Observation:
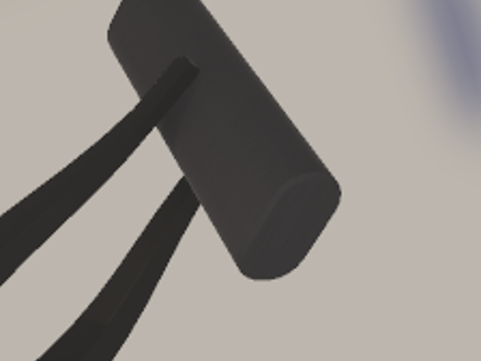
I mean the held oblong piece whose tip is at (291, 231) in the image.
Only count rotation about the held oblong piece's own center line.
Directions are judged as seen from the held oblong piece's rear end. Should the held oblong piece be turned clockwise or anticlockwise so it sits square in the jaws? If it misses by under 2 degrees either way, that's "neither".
Anticlockwise
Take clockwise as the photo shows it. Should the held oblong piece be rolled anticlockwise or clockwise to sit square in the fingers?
Clockwise
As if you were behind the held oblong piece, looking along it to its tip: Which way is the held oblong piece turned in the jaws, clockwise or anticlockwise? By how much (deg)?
Clockwise, 12.9 degrees
